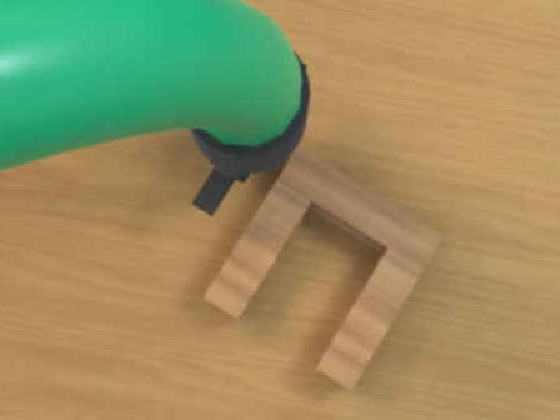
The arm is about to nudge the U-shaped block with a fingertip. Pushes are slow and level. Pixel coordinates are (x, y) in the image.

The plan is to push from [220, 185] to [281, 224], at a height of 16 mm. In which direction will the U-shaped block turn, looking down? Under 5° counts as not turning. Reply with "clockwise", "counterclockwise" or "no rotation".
no rotation
